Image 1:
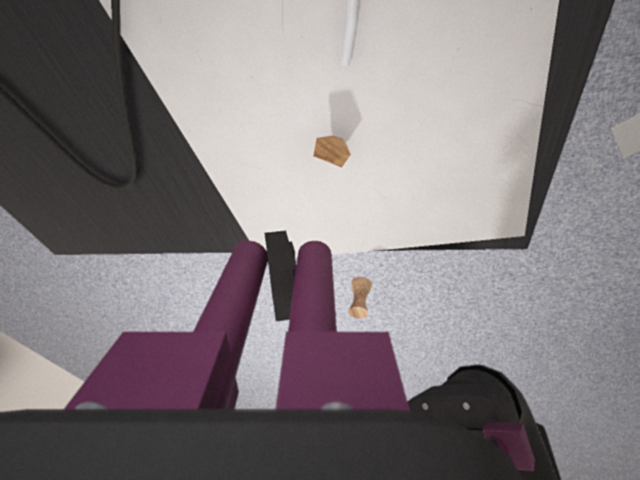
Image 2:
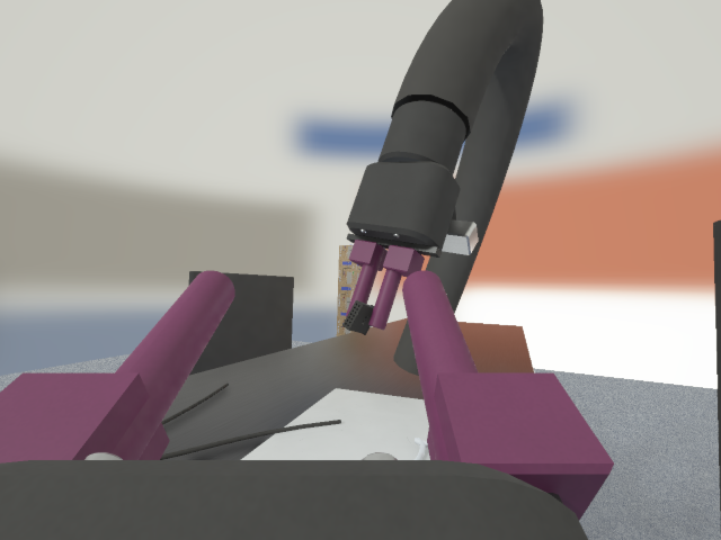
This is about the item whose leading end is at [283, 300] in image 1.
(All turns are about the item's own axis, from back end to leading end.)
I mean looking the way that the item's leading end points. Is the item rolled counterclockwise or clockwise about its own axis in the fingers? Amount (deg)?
13° counterclockwise

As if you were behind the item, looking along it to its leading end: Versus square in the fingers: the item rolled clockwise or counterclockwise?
Counterclockwise

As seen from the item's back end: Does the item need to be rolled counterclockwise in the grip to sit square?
No
